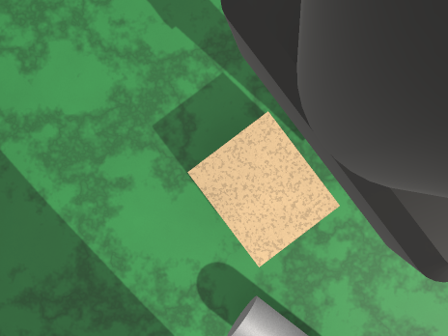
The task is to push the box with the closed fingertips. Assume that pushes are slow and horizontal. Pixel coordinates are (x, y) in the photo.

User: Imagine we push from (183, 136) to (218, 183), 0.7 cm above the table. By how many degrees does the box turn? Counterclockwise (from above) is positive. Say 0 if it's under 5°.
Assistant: 14
